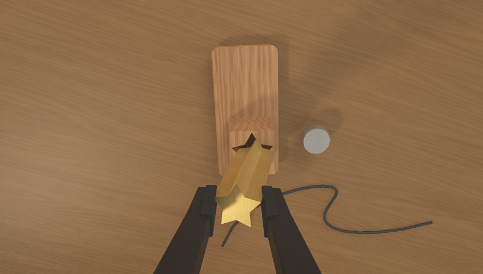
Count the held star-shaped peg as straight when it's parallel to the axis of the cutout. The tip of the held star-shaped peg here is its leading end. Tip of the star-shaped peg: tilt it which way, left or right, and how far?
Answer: 11° to the left

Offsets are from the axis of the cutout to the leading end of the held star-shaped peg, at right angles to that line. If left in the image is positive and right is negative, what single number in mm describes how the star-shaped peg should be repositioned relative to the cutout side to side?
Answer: +2.7 mm

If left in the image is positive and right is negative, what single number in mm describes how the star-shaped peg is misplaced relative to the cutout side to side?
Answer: -2.7 mm

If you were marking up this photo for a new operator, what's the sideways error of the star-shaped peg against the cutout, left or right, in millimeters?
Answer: Right, 2.7 mm

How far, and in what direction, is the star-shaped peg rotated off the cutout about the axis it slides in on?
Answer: 3 degrees clockwise

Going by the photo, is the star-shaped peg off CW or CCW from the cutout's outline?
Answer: It's off 3° CW.

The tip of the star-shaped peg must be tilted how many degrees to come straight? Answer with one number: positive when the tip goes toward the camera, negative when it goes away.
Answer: +2°
